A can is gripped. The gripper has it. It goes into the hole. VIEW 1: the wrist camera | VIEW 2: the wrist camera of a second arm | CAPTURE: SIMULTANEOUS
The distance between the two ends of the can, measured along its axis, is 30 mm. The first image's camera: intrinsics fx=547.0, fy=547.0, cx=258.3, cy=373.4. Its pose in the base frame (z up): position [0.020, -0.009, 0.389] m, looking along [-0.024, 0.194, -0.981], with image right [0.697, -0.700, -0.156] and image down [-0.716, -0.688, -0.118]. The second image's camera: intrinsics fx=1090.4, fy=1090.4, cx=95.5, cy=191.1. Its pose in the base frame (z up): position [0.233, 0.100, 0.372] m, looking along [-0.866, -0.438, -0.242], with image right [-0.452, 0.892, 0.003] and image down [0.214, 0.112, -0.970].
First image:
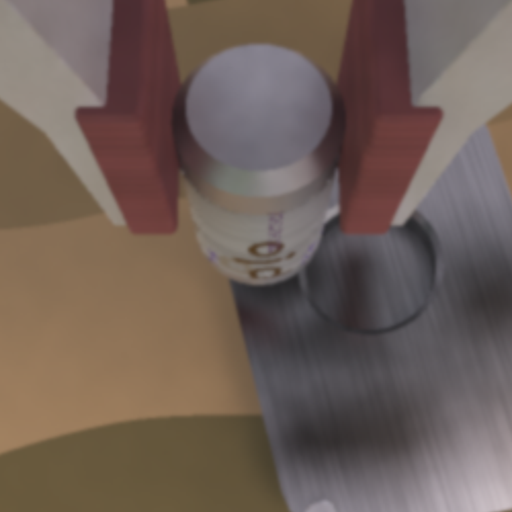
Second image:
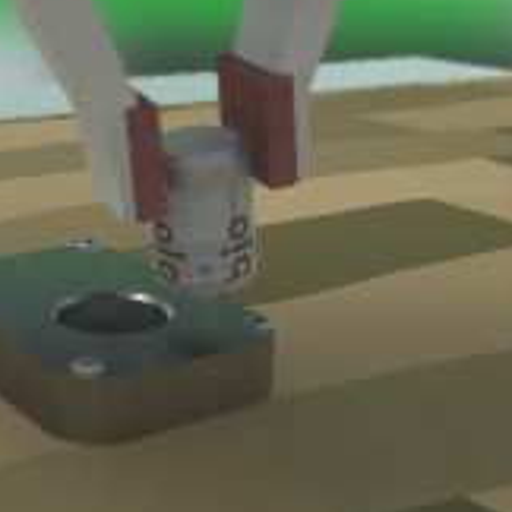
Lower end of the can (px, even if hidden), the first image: [258, 231]
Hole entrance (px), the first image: [369, 264]
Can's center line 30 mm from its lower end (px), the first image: [258, 108]
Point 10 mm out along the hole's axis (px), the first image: [372, 244]
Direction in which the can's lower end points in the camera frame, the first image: [0.00, 0.22, 0.98]
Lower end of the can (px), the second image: [206, 280]
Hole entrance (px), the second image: [112, 311]
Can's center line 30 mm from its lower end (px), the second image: [194, 141]
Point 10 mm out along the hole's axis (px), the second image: [112, 264]
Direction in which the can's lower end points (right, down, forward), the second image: [0.11, 0.92, 0.38]
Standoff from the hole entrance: 6.3 mm
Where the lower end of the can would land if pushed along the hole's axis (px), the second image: [205, 309]
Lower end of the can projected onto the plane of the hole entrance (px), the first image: [264, 244]

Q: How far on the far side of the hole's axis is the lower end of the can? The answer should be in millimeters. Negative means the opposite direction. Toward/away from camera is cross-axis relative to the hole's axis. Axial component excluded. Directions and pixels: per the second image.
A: 2.5

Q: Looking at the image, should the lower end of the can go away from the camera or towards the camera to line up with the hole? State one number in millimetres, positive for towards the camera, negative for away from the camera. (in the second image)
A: 2.5

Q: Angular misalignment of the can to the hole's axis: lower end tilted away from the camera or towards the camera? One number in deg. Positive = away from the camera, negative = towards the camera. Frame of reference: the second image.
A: 9

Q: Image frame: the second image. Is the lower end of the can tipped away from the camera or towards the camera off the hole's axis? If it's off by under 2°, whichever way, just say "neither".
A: Away

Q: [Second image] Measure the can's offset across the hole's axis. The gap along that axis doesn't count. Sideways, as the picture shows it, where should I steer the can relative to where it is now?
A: Further left

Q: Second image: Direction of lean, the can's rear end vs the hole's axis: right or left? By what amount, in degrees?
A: Left, 6°

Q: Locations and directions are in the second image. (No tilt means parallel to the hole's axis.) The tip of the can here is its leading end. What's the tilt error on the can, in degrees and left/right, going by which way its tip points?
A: 6° right

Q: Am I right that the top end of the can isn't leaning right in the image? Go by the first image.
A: No

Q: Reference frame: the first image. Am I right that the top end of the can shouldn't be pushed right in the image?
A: Yes

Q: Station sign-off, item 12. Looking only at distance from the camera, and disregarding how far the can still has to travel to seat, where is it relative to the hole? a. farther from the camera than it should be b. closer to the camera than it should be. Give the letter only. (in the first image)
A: a

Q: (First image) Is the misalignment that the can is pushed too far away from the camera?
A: Yes

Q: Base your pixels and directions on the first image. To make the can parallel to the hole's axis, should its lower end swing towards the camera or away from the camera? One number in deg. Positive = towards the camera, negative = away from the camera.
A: -5

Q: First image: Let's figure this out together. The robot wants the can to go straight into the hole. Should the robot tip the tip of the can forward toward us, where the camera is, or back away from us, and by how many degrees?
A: Back away from us, 5 degrees.
